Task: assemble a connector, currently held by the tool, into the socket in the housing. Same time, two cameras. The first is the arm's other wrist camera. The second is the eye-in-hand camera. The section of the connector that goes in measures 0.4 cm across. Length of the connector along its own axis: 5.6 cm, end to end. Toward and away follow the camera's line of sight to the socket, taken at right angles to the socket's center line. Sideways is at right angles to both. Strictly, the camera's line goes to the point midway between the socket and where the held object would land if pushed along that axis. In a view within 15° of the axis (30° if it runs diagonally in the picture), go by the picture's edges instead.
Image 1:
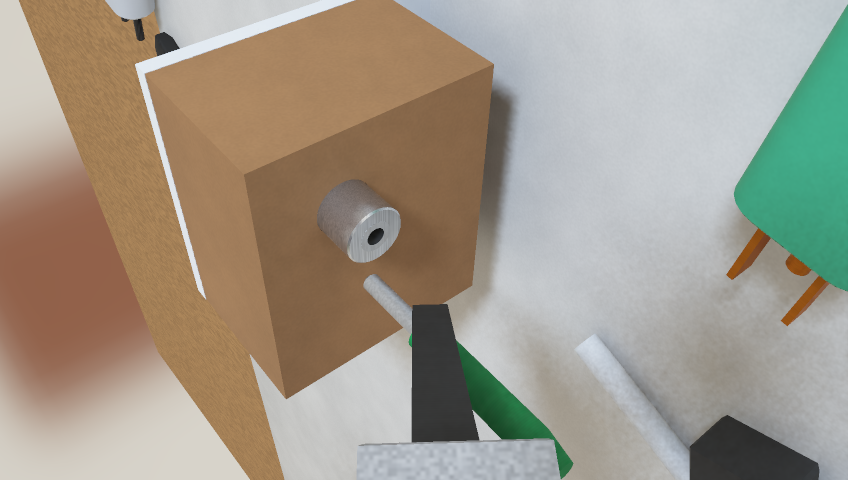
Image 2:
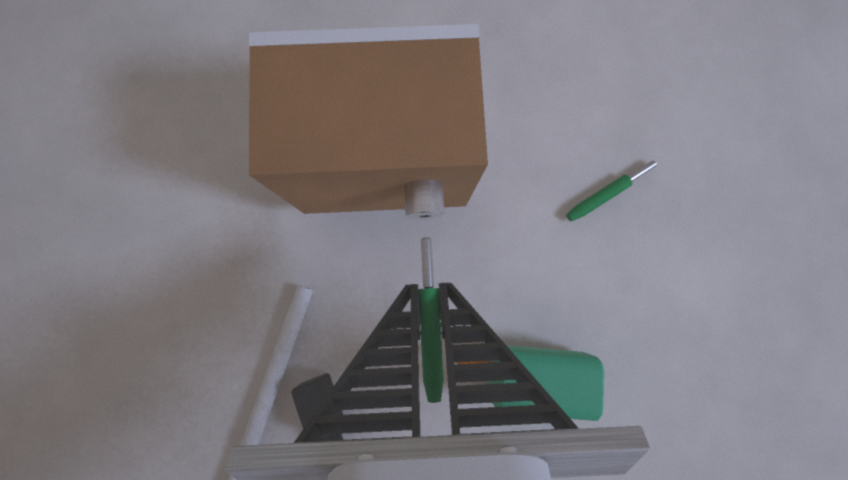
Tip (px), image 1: (369, 280)
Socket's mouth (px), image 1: (375, 236)
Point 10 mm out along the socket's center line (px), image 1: (403, 262)
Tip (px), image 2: (426, 238)
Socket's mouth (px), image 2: (425, 216)
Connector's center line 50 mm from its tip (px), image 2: (433, 382)
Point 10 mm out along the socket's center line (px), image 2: (426, 242)
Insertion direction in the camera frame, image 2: [-0.05, -0.99, 0.13]
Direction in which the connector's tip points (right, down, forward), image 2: [-0.05, -0.99, 0.13]
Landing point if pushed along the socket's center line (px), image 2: (424, 211)
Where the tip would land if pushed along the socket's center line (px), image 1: (343, 254)
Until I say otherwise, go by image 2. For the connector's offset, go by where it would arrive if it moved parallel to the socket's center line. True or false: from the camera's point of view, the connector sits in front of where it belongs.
True
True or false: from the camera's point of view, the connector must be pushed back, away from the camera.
True
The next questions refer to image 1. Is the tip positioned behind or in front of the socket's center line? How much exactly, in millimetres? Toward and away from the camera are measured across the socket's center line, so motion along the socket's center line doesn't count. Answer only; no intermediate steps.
In front, 4.0 mm
